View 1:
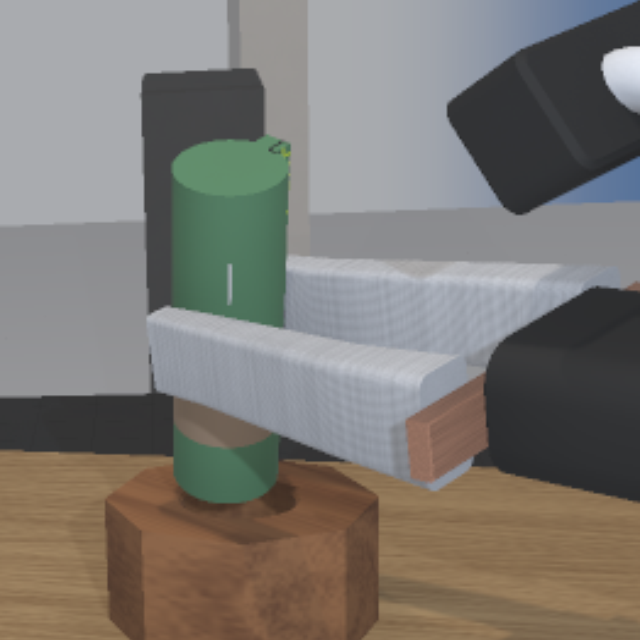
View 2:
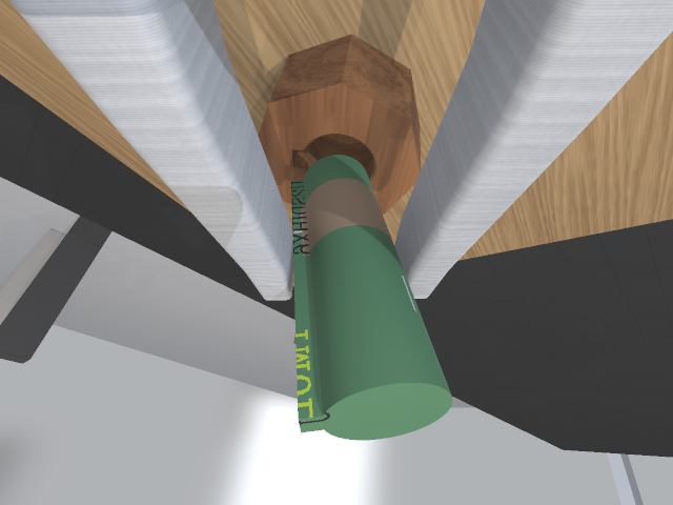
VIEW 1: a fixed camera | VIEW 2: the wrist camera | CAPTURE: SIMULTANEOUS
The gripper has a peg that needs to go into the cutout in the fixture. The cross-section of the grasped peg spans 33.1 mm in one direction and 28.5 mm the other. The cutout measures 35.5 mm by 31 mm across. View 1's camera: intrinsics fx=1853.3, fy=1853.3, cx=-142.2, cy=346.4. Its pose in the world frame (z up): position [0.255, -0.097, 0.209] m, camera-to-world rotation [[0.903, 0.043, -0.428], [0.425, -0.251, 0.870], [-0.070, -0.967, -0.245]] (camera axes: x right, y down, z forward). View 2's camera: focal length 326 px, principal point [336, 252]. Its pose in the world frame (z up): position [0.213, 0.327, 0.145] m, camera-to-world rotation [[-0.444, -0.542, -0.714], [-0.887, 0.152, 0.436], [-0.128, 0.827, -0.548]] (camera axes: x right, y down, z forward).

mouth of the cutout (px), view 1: [238, 498]
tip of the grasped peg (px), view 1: [225, 470]
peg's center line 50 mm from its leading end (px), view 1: [227, 321]
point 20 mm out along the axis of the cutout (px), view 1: [237, 429]
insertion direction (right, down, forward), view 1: [0.07, 0.97, 0.24]
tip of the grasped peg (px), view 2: [335, 185]
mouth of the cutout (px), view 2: [338, 166]
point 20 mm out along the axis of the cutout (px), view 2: [331, 200]
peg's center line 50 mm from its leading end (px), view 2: [353, 266]
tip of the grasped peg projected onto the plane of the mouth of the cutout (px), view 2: [337, 174]
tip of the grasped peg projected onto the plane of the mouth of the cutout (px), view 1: [225, 495]

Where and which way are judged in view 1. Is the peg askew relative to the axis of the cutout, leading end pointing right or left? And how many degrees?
left, 2°

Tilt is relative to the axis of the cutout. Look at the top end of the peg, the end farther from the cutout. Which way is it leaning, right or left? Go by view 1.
Right

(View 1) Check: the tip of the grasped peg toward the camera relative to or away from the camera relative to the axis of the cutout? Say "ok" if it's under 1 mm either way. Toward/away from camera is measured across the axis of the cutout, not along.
away

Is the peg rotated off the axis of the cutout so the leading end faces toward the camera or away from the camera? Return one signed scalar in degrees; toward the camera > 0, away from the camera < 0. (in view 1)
-20

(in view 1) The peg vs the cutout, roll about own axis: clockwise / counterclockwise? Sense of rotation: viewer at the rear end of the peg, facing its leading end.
counterclockwise

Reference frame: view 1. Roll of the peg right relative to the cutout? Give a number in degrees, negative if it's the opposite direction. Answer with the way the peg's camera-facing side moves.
4

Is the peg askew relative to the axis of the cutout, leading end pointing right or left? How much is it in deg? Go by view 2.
left, 12°

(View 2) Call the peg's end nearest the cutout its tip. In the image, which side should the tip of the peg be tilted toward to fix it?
Right
